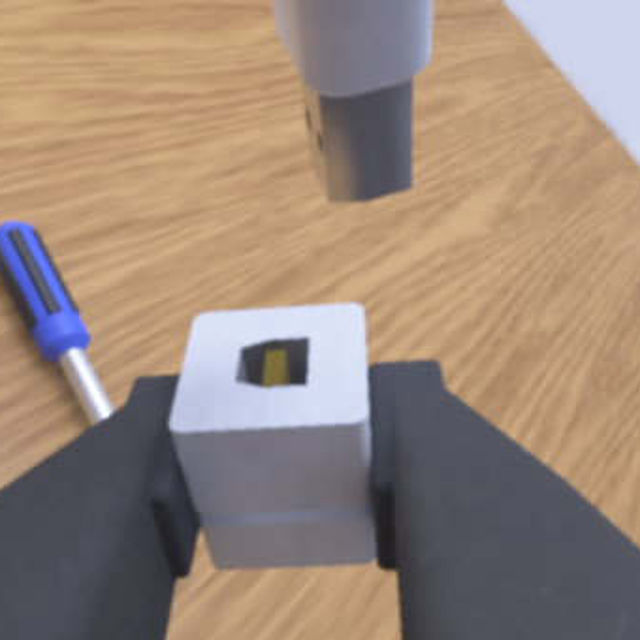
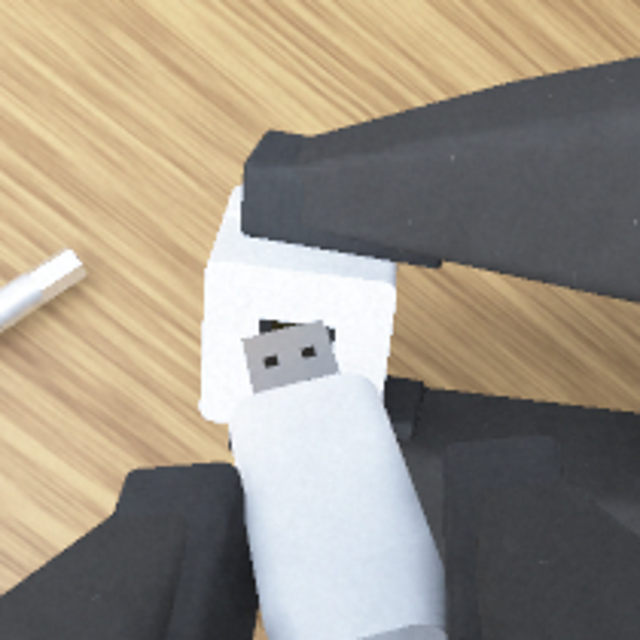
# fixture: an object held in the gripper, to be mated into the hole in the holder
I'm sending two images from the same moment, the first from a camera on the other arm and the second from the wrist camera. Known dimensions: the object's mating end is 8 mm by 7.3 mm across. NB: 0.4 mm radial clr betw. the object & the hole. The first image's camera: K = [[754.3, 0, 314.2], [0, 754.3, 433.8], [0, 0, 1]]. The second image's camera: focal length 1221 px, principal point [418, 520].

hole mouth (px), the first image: [273, 362]
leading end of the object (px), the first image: [358, 175]
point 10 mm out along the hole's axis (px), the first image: [260, 285]
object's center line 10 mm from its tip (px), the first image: [352, 71]
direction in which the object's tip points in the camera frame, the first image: [0.10, 0.56, 0.83]
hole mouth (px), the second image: [295, 354]
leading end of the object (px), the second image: [290, 360]
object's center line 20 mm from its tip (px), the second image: [321, 477]
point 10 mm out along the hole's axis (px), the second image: [287, 397]
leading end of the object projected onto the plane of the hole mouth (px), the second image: [306, 269]
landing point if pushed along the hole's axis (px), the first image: [368, 358]
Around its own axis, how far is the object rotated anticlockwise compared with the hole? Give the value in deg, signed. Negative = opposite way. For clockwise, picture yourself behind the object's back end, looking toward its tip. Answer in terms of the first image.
17
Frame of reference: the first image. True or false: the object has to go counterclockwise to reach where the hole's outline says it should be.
False.
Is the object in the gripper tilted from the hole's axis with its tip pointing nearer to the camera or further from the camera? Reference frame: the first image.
further
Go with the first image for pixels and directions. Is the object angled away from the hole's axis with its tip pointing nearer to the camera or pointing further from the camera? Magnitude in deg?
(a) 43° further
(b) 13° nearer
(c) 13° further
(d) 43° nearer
c
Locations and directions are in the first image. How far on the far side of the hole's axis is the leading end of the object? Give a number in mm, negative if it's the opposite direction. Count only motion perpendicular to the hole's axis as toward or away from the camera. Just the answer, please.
-1.3
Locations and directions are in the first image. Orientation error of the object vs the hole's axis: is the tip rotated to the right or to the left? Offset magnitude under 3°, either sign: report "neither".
neither
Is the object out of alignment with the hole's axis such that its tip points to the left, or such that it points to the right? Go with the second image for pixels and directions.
left
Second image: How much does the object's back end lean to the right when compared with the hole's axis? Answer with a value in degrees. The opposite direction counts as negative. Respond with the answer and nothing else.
13
